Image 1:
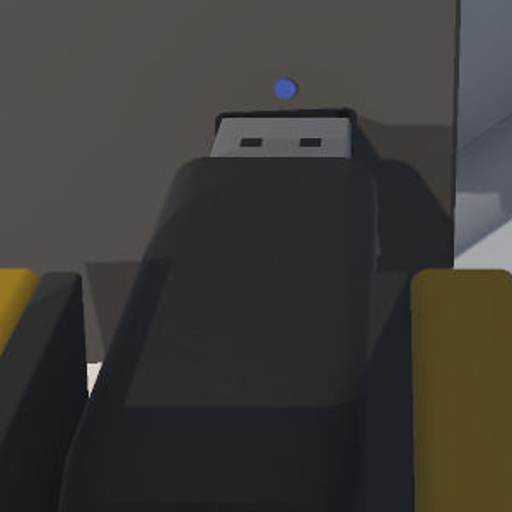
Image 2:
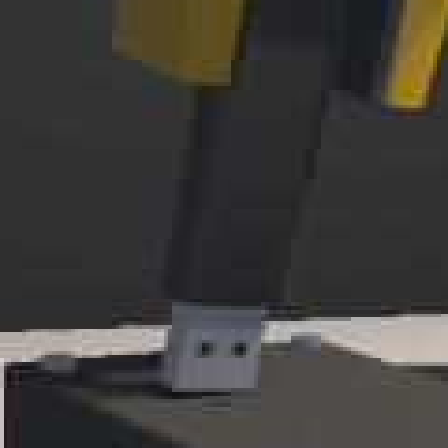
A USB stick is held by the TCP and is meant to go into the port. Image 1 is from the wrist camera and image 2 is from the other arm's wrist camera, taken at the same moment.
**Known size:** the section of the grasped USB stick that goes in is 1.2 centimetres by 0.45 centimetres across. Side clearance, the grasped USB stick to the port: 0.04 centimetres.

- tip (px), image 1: (286, 139)
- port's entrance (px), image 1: (286, 136)
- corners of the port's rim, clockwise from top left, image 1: (217, 115), (353, 110), (353, 157), (220, 162)
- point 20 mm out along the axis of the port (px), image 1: (287, 275)
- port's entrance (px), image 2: (204, 391)
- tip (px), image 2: (205, 385)
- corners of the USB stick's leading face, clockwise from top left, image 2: (157, 379), (236, 379), (253, 391), (174, 391)
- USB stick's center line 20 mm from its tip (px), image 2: (235, 238)
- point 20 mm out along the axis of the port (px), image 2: (210, 240)
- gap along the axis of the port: 0.9 mm
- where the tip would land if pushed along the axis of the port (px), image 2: (205, 392)
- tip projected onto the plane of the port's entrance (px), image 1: (286, 133)
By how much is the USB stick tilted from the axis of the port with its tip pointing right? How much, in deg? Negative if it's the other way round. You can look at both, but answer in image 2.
-9
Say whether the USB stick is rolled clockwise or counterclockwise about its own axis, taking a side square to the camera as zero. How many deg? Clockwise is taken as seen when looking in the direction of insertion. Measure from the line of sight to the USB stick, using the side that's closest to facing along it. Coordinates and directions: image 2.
33 deg counterclockwise
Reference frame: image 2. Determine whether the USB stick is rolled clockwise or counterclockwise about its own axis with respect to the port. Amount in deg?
0 deg
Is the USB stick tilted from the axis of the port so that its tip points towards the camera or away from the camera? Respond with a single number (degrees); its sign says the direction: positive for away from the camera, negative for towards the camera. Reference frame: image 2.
5
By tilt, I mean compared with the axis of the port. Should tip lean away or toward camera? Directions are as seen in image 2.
toward
